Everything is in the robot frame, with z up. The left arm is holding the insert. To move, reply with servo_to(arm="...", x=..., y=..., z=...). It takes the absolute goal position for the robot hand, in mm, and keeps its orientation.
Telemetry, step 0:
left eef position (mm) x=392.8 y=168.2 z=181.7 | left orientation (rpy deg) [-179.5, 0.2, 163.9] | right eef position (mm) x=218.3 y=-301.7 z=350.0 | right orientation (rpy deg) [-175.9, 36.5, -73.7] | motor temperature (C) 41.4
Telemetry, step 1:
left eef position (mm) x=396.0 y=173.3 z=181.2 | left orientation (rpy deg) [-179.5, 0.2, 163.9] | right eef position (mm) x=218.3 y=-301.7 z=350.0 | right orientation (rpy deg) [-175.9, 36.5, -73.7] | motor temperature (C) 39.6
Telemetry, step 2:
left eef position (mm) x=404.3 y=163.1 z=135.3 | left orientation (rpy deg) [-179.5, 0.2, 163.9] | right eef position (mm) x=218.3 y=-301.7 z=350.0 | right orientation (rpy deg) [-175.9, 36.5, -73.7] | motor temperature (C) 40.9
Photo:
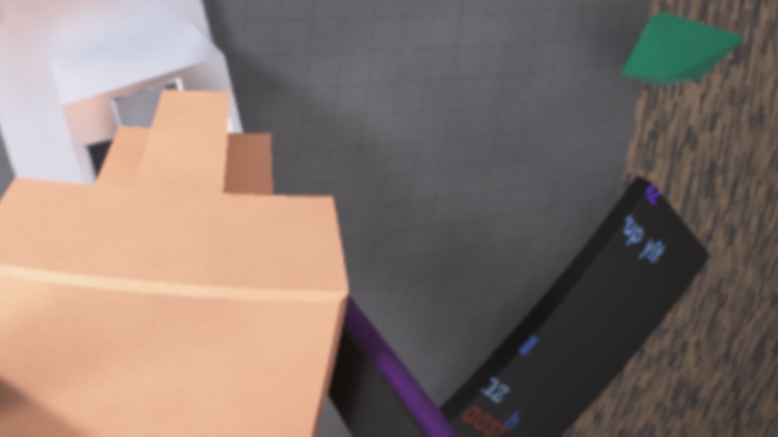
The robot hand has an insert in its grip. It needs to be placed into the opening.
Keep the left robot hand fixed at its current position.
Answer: servo_to(arm="left", x=404.3, y=163.1, z=135.3)
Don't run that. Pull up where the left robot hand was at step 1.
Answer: x=396.0 y=173.3 z=181.2
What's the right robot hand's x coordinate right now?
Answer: 218.3
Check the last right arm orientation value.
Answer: [-175.9, 36.5, -73.7]
